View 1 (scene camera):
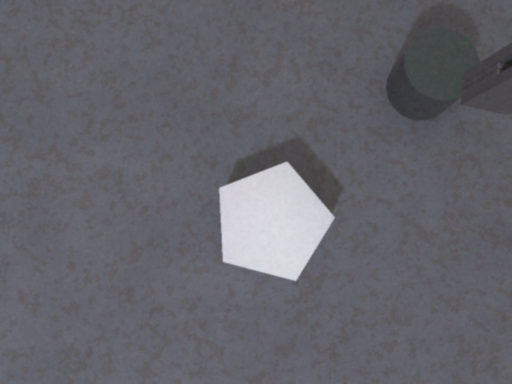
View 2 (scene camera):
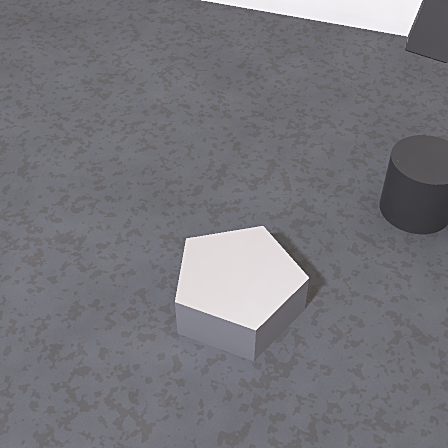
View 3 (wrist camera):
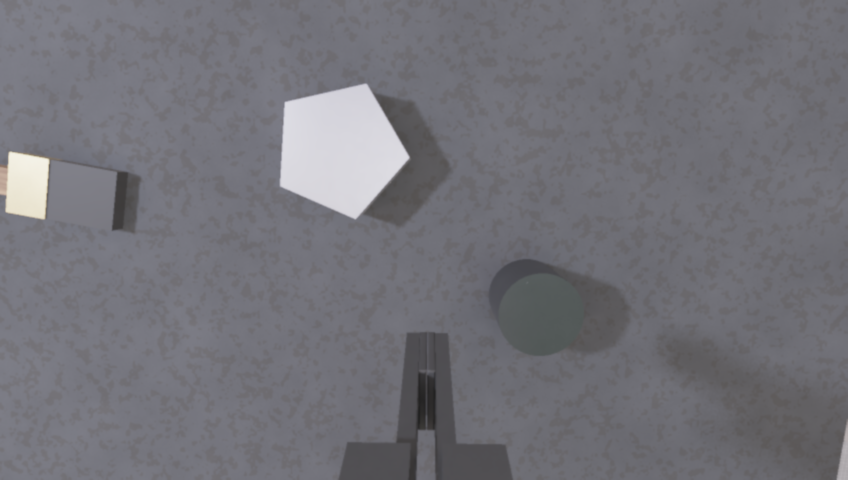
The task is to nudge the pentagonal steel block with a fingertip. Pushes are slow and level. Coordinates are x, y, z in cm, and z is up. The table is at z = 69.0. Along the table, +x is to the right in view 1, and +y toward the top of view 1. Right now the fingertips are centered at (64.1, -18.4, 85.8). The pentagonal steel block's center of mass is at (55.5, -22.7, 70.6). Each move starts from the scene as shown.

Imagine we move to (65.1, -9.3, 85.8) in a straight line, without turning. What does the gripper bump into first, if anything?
Nothing

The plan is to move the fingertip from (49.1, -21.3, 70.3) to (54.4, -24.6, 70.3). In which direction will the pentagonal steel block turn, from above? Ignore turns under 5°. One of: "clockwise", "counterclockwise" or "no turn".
counterclockwise

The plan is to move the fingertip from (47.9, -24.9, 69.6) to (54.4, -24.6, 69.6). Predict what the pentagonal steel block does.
It slides, and turns counterclockwise by about 25° (seen from above).

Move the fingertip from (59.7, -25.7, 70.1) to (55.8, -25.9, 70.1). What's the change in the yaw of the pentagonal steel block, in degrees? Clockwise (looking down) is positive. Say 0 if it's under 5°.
31

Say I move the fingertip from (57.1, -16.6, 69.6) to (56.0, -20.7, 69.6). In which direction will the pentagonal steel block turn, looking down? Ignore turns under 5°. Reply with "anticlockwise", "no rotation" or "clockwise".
no rotation

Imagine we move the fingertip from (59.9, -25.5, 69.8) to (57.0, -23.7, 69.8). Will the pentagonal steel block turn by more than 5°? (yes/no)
no

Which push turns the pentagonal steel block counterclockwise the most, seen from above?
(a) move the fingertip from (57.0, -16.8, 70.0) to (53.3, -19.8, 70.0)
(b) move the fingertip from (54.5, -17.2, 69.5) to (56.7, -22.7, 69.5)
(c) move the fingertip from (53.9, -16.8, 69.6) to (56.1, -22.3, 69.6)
(a)

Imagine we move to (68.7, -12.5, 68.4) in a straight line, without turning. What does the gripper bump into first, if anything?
The cylinder
